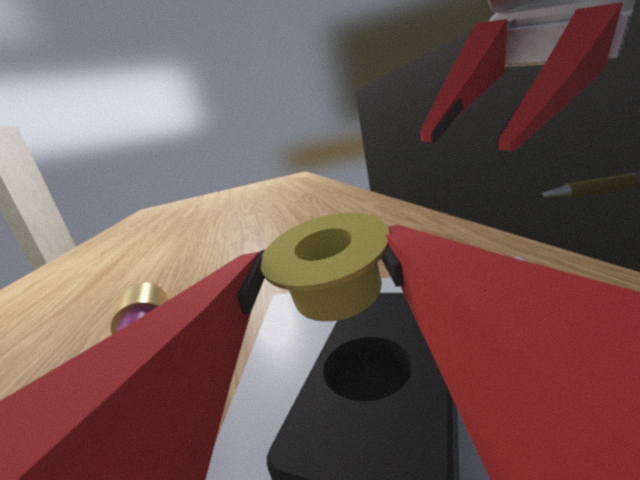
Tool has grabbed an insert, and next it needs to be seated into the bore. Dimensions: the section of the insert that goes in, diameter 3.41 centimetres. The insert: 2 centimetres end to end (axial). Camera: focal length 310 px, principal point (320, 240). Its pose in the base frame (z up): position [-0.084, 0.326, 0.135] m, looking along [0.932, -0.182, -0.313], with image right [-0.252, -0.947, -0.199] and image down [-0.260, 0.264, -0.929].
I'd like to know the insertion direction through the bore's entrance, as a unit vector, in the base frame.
[0.00, 0.00, -1.00]

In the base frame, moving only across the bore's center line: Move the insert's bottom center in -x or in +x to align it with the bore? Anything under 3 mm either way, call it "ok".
-x

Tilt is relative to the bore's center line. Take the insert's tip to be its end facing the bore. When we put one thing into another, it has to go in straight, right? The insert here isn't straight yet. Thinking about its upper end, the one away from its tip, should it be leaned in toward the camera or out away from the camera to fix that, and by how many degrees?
Out away from the camera, 10 degrees.

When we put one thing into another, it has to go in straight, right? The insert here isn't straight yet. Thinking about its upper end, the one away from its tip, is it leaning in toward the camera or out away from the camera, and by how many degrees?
In toward the camera, 10 degrees.

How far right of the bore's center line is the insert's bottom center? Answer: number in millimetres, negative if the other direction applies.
-5.5

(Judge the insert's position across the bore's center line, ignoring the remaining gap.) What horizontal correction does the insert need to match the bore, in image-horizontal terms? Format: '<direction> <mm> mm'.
right 5.5 mm

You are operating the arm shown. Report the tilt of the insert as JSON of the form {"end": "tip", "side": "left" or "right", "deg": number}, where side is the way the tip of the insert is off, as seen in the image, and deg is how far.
{"end": "tip", "side": "right", "deg": 4}

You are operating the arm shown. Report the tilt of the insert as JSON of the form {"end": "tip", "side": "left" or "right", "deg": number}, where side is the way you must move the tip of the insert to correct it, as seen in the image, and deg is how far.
{"end": "tip", "side": "left", "deg": 4}

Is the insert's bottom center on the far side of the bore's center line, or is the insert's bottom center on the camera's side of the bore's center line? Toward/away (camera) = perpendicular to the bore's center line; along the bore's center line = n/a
far side
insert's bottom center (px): (336, 288)
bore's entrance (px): (366, 364)
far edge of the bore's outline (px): (360, 337)
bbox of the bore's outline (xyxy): [323, 336, 412, 401]
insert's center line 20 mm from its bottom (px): (323, 244)
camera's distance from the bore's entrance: 13.7 cm
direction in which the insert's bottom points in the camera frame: [0.27, 0.85, 0.46]
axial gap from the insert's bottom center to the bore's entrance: 34.7 mm
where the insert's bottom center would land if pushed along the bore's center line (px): (352, 362)
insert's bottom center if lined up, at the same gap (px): (352, 289)
